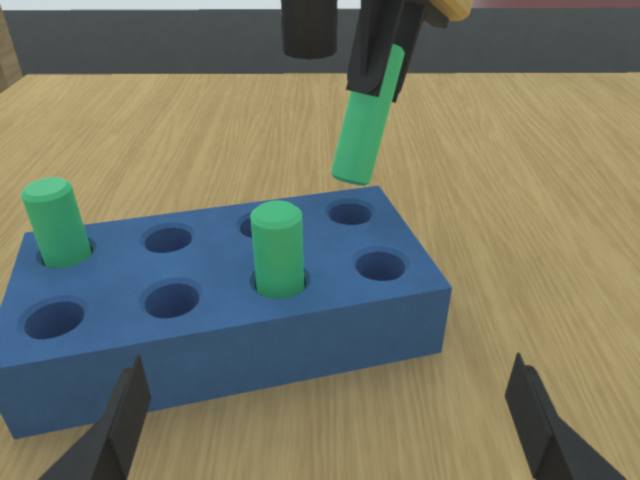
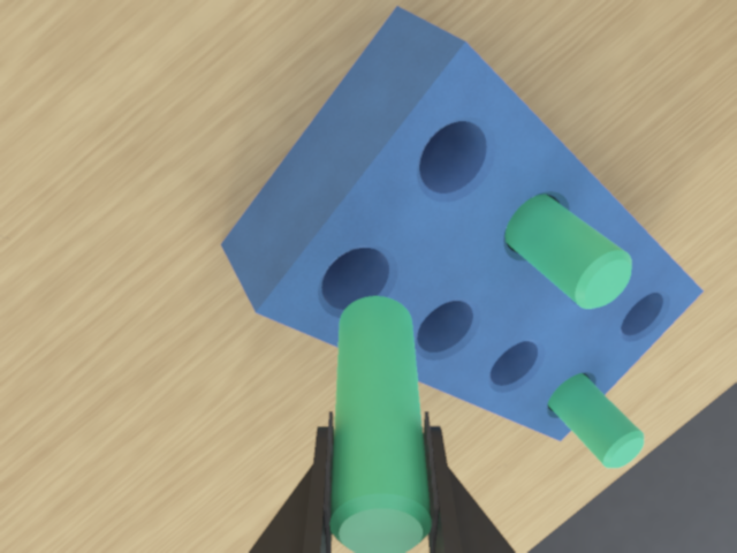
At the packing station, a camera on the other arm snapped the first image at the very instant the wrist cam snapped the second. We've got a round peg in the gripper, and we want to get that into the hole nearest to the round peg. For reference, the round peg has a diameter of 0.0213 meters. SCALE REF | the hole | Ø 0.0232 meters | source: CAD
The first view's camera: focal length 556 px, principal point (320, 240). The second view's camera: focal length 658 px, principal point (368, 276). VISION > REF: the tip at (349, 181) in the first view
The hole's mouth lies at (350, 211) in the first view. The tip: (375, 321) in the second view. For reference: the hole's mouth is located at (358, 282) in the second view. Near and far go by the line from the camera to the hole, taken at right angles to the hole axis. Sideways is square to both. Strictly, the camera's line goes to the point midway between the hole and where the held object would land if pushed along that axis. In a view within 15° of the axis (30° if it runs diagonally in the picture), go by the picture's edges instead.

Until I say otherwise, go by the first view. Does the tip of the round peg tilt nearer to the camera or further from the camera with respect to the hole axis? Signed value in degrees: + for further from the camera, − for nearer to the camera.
-21
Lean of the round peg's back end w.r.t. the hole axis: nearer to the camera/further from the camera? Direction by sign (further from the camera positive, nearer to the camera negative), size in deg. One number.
+21
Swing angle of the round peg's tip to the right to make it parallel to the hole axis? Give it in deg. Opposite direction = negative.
+13
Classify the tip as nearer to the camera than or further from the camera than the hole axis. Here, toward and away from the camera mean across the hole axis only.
Further
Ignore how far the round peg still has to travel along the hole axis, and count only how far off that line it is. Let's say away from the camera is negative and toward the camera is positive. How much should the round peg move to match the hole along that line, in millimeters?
+2.8 mm
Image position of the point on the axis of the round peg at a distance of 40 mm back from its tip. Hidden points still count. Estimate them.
(369, 104)
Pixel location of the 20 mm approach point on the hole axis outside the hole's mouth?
(351, 177)
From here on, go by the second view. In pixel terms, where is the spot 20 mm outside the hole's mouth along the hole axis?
(387, 320)
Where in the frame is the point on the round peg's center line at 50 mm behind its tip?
(379, 457)
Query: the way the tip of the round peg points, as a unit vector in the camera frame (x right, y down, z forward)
[-0.01, -0.58, 0.82]
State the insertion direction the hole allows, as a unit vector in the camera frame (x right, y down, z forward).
[-0.42, -0.54, 0.73]
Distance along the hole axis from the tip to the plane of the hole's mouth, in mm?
16.4 mm
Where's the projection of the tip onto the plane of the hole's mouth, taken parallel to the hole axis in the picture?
(353, 290)
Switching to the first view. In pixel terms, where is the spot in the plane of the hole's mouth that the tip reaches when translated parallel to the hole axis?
(348, 208)
